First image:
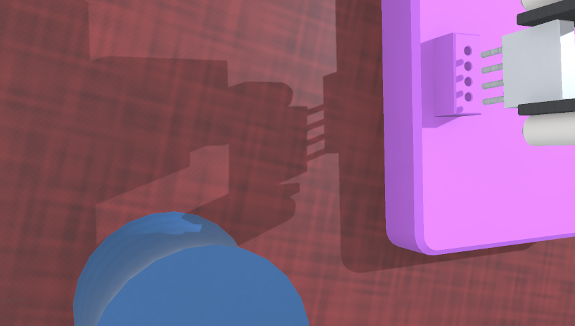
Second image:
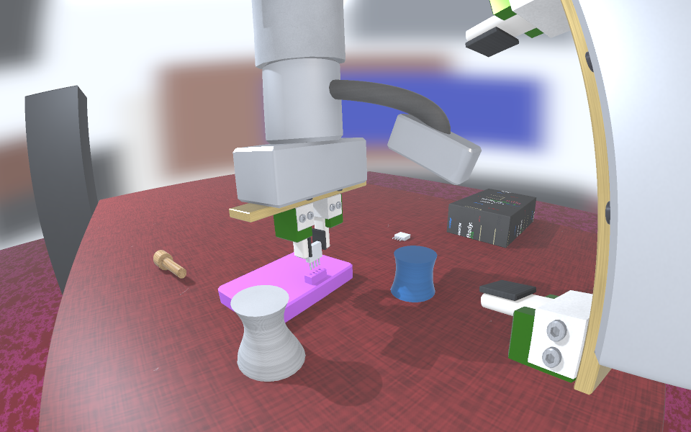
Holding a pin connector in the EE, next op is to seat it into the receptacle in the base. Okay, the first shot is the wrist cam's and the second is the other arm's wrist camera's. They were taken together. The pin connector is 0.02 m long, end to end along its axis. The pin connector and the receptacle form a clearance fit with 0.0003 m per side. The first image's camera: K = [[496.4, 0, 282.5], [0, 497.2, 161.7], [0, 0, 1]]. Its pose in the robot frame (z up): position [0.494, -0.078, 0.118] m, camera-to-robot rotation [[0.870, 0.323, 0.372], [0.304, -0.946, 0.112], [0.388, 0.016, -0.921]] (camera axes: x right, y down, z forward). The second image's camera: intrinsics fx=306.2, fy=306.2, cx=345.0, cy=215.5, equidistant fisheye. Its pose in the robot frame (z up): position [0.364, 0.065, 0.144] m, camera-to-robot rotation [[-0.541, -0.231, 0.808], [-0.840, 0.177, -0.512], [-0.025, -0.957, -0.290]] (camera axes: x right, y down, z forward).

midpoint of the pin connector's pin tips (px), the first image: x=483, y=78
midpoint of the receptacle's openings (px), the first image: x=468, y=73
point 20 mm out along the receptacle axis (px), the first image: x=544, y=58
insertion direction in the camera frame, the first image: [-0.39, -0.02, 0.92]
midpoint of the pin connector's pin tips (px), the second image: x=315, y=267
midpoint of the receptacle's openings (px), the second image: x=315, y=271
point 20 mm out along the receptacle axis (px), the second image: x=313, y=249
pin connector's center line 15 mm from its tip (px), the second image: x=313, y=250
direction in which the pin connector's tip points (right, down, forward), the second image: [0.06, 0.95, 0.30]
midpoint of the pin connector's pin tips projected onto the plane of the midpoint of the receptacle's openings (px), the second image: x=315, y=270
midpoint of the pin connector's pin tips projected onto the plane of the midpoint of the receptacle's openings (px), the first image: x=473, y=80
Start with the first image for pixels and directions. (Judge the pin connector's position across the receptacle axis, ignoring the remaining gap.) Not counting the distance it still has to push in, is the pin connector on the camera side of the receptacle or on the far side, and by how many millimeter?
On the far side, 1.1 mm.
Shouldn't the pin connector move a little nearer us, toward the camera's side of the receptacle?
Yes
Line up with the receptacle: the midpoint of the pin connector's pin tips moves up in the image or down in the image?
up
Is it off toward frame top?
No
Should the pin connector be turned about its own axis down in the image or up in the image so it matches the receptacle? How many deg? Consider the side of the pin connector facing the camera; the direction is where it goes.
0.0°
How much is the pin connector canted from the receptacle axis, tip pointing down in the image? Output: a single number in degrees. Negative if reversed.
1.4
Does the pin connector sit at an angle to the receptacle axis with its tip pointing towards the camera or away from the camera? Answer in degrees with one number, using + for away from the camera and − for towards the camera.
-1.3
